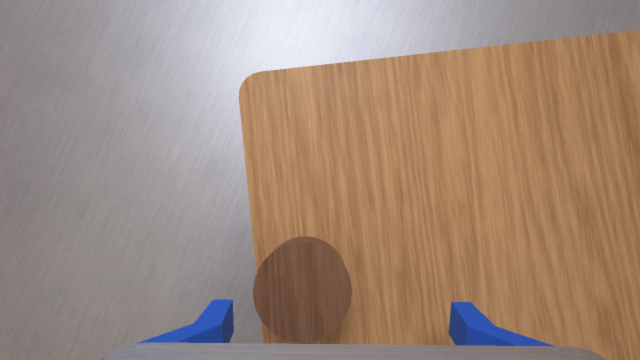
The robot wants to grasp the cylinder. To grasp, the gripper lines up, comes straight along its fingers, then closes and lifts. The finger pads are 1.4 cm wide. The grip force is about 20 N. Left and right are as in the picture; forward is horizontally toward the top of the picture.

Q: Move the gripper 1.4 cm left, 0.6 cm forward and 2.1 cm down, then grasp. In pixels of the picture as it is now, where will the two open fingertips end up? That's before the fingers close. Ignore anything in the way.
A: [215, 289] and [403, 291]

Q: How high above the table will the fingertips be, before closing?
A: 1.9 cm

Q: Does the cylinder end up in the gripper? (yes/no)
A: yes

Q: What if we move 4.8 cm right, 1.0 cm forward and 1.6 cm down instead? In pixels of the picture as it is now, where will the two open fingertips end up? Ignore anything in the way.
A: [347, 281] and [540, 283]

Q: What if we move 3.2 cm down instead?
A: [249, 295] and [425, 297]

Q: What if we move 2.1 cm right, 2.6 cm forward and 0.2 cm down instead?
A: [285, 249] and [495, 251]
